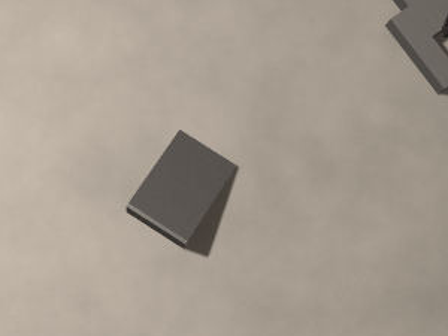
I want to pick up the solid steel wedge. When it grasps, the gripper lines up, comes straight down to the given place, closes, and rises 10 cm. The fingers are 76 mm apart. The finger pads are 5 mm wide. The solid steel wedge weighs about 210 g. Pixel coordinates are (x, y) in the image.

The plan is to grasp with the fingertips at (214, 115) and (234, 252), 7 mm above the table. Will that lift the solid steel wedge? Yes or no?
No
